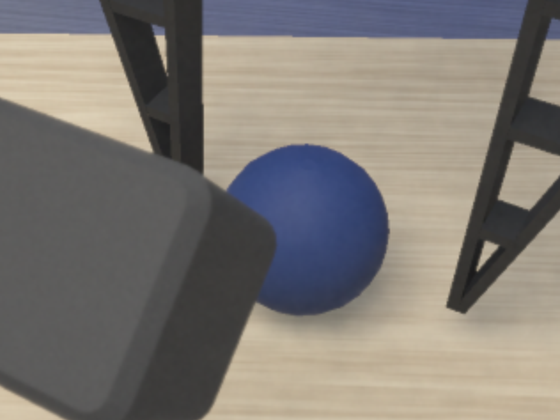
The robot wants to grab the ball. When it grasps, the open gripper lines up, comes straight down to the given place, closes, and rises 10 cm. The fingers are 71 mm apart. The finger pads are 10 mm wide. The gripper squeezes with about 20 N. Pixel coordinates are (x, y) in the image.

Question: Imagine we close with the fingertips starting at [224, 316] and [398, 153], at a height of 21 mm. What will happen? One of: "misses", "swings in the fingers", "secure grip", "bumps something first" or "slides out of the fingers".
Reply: secure grip
